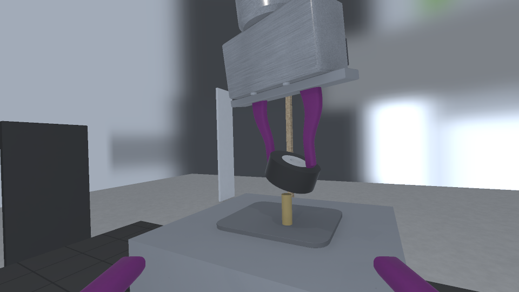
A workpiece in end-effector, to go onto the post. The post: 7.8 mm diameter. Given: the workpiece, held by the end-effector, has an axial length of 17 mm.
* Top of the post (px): (286, 194)
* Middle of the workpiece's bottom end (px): (288, 180)
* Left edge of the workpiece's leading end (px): (264, 173)
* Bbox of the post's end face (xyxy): [281, 193, 291, 195]
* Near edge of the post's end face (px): (286, 195)
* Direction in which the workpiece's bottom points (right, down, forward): [-0.24, 0.92, 0.29]
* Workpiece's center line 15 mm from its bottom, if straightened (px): (288, 161)
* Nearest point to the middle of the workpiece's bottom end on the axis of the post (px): (286, 181)
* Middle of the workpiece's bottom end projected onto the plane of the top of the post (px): (289, 192)

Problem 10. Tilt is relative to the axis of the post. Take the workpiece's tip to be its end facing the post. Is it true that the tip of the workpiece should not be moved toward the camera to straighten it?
No

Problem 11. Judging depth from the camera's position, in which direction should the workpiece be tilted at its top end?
Away from the camera's position

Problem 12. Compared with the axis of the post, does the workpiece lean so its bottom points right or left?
Left

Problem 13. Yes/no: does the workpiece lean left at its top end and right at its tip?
no

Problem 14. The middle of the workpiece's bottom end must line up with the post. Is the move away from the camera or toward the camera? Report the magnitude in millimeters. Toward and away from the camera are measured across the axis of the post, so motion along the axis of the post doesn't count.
Hard to tell from this view: somewhere between 16.0 mm toward and 2.0 mm toward. I'd look again from closer, or from another side.

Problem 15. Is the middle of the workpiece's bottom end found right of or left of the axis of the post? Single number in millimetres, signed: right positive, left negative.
2.1

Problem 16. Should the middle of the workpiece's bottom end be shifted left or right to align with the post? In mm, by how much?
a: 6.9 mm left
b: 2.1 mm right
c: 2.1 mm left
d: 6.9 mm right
c
